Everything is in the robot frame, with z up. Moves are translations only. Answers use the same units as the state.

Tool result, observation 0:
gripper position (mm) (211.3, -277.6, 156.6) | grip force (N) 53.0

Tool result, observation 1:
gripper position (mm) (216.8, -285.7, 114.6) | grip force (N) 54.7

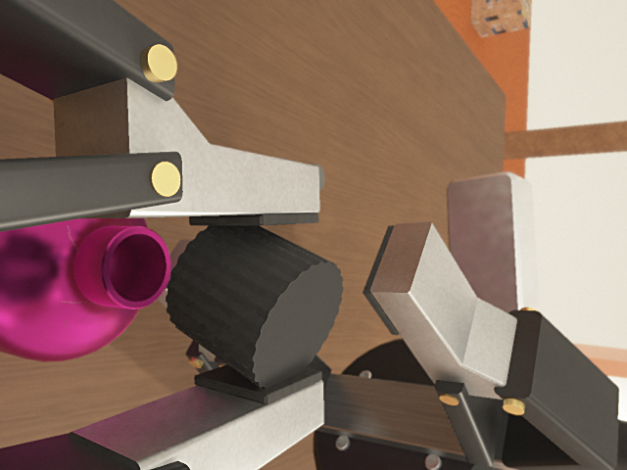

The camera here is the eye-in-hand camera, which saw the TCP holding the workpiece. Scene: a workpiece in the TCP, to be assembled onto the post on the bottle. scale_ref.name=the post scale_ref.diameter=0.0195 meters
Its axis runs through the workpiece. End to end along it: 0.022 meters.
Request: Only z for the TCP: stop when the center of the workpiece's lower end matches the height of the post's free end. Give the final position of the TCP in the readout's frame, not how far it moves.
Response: (216.8, -285.7, 87.3)
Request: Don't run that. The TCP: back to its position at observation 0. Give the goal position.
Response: (211.3, -277.6, 156.6)
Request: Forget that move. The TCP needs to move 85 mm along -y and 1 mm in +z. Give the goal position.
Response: (216.8, -370.7, 115.6)
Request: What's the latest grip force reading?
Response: 54.7 N
